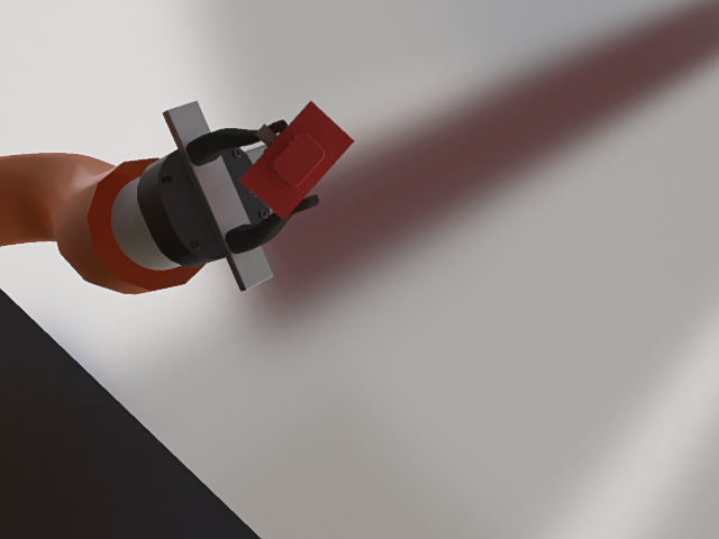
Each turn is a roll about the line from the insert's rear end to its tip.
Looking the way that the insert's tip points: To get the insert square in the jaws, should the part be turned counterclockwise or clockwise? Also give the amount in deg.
Counterclockwise, 25°

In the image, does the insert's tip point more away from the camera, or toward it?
Toward

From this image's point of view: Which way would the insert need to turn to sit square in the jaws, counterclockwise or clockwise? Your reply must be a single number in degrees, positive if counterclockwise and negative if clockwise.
-25

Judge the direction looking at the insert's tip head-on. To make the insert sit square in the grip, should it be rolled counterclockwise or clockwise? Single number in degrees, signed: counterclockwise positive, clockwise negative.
-25

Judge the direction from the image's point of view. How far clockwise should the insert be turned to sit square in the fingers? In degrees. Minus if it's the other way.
+25
